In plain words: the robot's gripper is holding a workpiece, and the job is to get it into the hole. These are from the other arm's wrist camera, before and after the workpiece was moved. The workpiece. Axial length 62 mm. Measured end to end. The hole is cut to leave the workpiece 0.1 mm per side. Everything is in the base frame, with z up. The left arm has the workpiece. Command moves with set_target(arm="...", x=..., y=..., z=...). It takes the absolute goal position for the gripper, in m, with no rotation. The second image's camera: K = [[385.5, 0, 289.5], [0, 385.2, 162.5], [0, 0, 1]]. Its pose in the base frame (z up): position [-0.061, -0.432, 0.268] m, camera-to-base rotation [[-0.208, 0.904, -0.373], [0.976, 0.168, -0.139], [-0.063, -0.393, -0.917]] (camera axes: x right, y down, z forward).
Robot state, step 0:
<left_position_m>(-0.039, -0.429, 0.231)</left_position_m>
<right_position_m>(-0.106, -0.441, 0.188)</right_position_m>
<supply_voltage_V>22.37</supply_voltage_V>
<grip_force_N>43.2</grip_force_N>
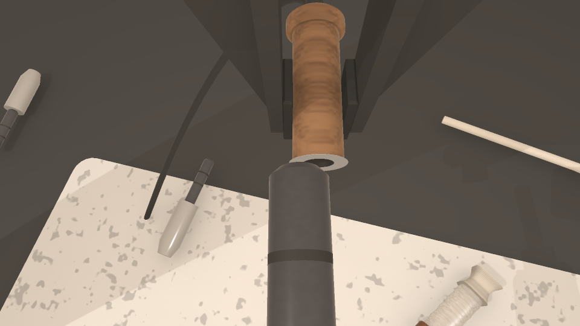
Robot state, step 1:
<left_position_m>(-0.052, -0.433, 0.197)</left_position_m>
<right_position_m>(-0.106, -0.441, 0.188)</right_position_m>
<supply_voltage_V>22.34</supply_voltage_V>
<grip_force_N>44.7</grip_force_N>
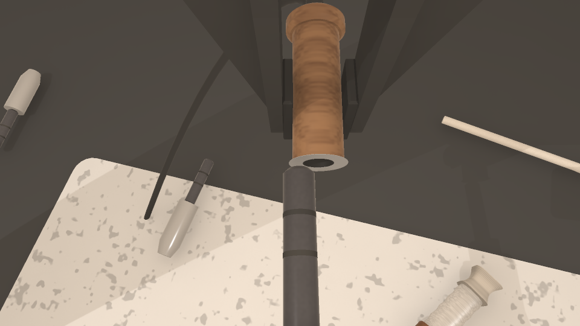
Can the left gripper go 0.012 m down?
set_target(arm="left", x=-0.052, y=-0.433, z=0.185)
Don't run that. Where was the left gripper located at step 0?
(-0.039, -0.429, 0.231)
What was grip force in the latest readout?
44.7 N
